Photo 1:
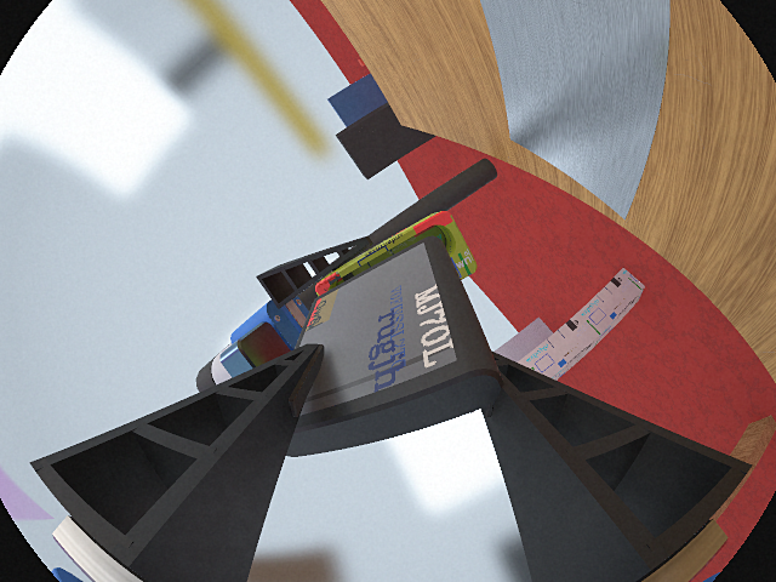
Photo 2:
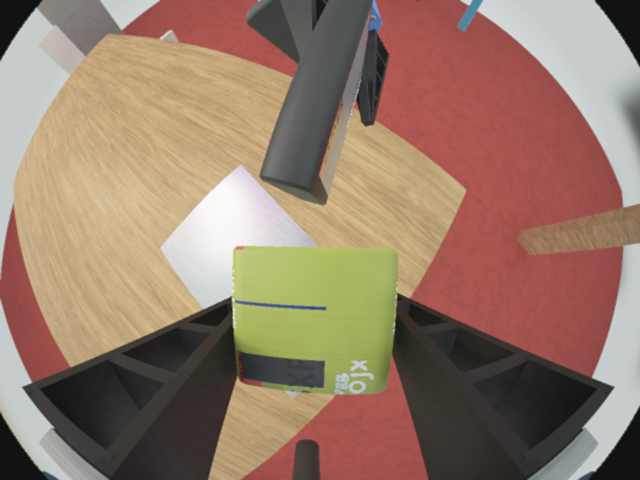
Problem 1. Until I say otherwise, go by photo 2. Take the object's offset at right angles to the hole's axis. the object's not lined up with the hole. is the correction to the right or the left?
to the right
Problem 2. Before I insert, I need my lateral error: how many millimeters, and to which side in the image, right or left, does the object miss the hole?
3.1 mm, left
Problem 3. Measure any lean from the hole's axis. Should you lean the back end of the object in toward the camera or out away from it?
away
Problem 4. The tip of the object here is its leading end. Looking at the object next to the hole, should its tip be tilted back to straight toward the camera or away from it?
Its tip should be tilted back toward the camera.
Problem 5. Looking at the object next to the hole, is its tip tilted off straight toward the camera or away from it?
Its tip is tilted off away from the camera.
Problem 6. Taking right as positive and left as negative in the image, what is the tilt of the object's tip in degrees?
-14°
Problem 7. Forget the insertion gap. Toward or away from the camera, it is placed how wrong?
Too much toward the camera
